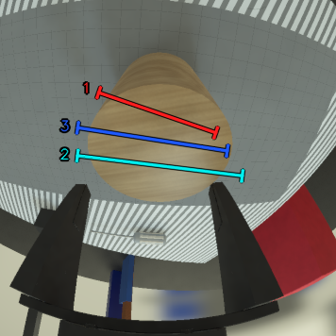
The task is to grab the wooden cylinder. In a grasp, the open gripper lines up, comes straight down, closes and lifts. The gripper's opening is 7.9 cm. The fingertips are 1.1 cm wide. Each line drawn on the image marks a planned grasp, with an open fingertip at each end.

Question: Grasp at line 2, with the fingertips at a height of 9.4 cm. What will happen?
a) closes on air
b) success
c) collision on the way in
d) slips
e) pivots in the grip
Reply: a
